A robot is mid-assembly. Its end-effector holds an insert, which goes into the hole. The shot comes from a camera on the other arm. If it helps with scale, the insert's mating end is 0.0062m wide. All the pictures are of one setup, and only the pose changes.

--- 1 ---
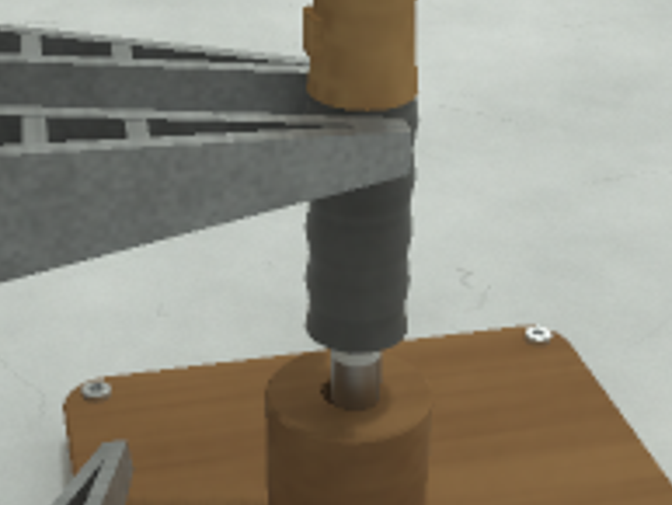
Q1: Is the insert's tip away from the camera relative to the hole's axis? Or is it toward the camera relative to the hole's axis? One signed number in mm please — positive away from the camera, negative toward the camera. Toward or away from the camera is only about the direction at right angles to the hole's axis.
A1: -1.7
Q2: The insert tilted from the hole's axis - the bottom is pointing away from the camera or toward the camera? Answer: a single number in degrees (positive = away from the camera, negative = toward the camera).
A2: 0
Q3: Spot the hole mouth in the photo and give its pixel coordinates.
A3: (349, 390)
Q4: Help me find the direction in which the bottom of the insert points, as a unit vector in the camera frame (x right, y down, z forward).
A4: [-0.02, 0.79, 0.61]

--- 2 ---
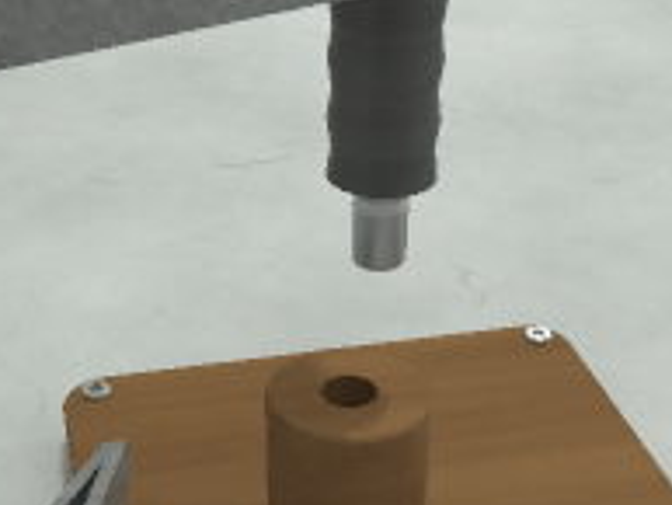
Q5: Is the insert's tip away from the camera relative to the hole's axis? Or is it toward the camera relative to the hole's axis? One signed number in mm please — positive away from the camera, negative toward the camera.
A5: -3.3
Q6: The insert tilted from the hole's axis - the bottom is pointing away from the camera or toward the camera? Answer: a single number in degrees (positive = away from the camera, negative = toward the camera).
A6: 0
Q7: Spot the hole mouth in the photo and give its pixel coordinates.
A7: (349, 390)
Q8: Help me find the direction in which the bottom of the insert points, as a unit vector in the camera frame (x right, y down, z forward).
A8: [-0.02, 0.79, 0.61]

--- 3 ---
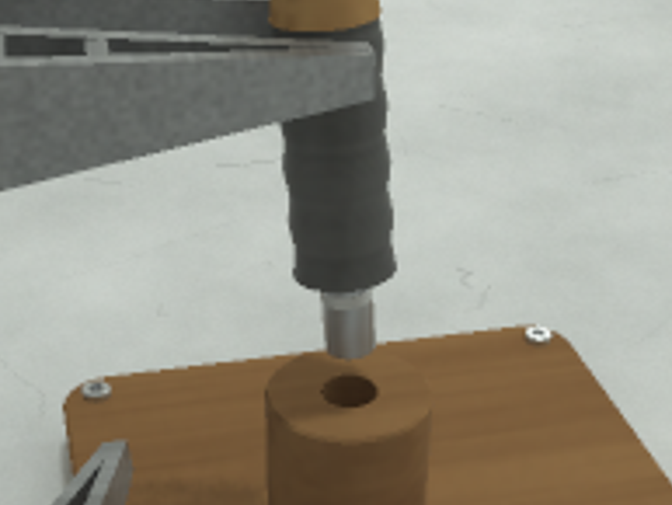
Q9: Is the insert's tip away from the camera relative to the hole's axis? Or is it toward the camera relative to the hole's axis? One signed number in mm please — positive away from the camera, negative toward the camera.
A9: -0.4
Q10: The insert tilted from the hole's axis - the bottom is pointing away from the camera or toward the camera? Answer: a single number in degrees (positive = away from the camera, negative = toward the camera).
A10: -4
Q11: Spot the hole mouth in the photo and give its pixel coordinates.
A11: (349, 390)
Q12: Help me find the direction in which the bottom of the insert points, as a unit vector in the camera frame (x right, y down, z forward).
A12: [0.07, 0.83, 0.55]

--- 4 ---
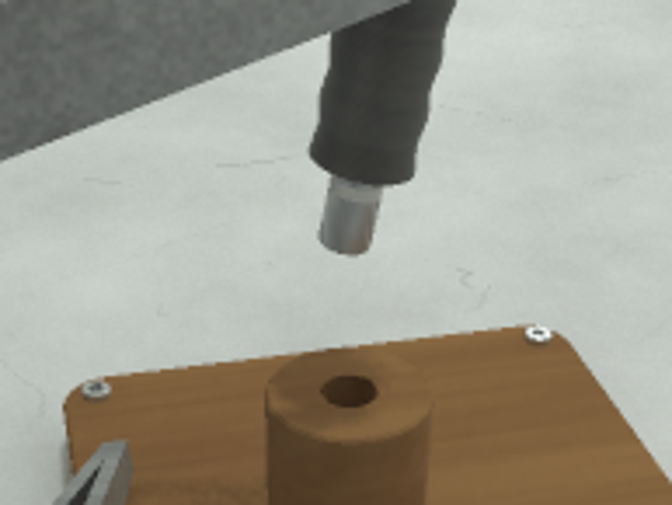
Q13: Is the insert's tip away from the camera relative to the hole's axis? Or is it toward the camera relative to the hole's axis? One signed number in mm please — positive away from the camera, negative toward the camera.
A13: +1.3
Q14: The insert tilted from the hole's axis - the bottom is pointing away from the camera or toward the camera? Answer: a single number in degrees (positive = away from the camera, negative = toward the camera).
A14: -1
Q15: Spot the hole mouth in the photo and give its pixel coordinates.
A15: (349, 390)
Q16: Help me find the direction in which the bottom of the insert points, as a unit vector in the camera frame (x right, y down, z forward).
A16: [-0.20, 0.79, 0.59]
